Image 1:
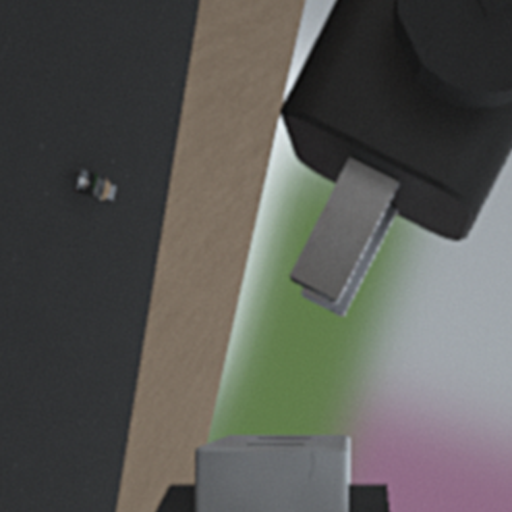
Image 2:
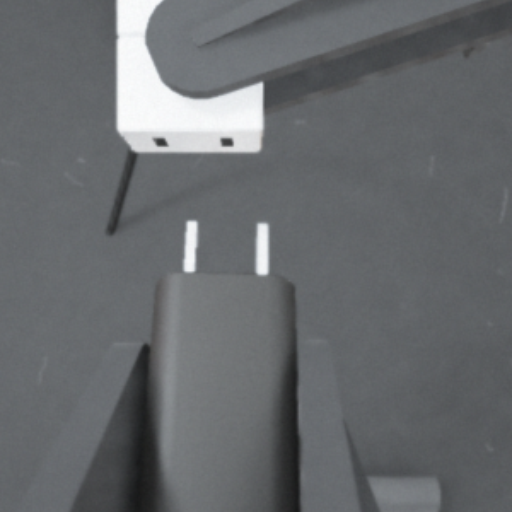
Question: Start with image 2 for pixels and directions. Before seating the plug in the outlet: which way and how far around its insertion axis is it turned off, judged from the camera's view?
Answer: clockwise 2.6°
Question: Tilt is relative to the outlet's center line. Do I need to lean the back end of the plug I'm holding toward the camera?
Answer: No.
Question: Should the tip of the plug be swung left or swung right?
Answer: It should be swung left.
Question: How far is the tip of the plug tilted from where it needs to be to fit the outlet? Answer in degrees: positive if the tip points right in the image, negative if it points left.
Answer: +2.4°
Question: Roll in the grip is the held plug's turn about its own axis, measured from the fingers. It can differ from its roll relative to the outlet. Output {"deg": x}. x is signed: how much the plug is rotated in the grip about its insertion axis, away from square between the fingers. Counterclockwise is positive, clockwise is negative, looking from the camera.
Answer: {"deg": -5.6}
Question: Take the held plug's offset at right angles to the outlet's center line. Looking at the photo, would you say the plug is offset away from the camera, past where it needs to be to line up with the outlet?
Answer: No
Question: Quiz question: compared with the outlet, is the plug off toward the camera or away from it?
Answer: Toward it
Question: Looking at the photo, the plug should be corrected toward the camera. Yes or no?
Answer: No
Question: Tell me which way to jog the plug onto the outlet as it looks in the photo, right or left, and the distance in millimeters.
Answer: Left, 6.1 millimeters
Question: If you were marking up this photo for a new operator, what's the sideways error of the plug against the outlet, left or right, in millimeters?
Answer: Right, 6.1 mm
